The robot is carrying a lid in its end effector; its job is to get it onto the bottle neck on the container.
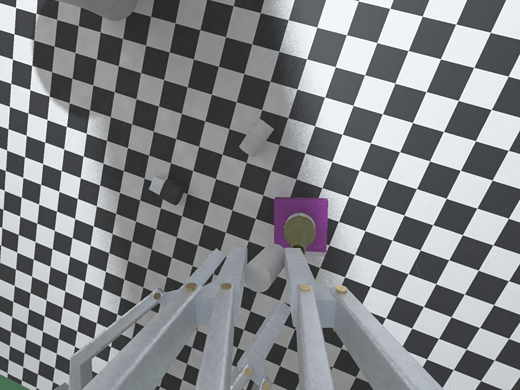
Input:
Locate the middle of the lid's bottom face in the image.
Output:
(275, 256)
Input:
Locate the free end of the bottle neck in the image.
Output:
(297, 250)
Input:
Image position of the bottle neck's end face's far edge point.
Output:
(296, 257)
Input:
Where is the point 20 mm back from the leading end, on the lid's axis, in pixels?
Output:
(263, 269)
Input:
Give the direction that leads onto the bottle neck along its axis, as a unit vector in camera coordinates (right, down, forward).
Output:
[0.19, -0.18, 0.97]
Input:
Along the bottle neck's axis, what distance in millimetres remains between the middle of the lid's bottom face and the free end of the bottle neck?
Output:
10.8 mm
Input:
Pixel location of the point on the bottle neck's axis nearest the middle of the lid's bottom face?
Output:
(297, 257)
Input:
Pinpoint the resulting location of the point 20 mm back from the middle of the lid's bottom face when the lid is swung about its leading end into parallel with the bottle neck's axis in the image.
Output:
(271, 270)
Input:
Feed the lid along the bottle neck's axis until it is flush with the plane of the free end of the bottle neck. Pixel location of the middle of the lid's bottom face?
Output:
(277, 249)
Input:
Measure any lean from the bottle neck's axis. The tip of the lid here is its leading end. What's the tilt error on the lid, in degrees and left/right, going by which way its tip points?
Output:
12.8° right
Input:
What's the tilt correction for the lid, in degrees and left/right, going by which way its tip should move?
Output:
12.8° left
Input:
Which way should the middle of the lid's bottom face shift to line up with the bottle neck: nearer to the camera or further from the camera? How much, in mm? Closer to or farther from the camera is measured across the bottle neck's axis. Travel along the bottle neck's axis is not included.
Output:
2.3 mm nearer
